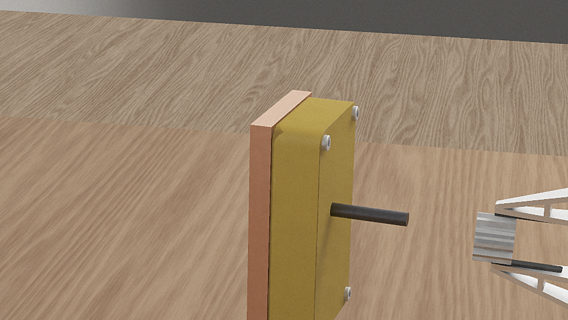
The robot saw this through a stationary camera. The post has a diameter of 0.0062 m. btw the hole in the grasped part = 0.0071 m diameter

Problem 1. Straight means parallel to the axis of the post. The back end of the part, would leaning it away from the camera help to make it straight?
No
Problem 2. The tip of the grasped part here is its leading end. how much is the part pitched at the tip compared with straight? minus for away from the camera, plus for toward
+7.9°
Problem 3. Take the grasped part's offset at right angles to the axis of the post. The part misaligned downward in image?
Yes
